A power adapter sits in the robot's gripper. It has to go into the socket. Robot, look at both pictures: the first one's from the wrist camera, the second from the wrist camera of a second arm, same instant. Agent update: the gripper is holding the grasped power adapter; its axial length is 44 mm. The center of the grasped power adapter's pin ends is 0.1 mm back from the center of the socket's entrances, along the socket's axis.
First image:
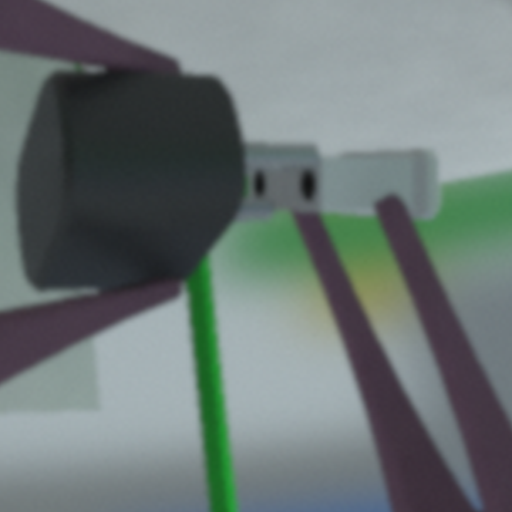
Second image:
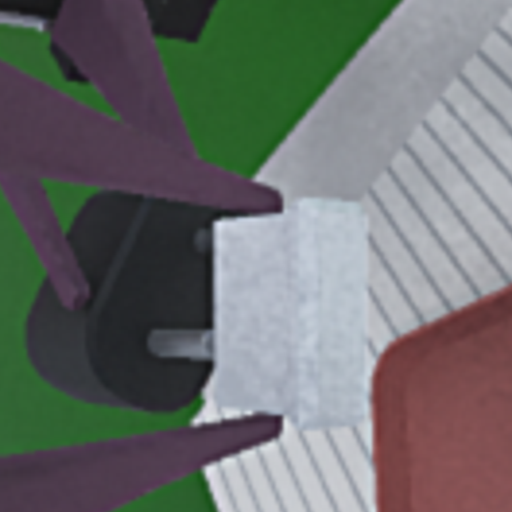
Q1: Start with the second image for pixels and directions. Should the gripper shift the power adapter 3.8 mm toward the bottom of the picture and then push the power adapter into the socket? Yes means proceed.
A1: No. Roll the power adapter 28° clockwise, as seen from its tail end. Then make that move, and slide it straight in.

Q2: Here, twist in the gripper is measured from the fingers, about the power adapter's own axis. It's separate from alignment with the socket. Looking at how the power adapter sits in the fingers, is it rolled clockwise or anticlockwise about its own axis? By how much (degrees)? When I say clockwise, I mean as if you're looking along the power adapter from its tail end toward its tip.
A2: 28° anticlockwise

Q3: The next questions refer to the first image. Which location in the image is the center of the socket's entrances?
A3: [282, 184]

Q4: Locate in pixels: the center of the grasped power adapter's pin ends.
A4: [291, 183]

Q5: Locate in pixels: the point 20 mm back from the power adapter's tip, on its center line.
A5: [181, 184]

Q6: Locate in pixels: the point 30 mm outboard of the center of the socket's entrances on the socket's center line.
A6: [116, 186]

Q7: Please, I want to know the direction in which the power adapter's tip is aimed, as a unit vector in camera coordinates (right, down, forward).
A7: [0.91, -0.02, 0.40]

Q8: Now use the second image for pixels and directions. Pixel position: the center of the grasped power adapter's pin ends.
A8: [239, 289]

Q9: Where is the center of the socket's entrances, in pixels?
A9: [239, 314]

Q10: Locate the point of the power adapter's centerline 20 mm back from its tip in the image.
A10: [171, 291]

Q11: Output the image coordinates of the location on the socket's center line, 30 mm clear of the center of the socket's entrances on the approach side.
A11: [141, 314]

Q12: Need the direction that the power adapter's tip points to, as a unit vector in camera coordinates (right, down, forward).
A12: [0.67, 0.00, -0.74]

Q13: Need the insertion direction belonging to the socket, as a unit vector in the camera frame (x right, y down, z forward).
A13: [0.67, 0.00, -0.74]

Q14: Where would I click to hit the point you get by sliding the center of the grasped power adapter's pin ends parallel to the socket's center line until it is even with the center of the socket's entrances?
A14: [240, 289]

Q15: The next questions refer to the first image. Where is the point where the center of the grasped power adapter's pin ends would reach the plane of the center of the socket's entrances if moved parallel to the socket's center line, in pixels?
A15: [292, 183]
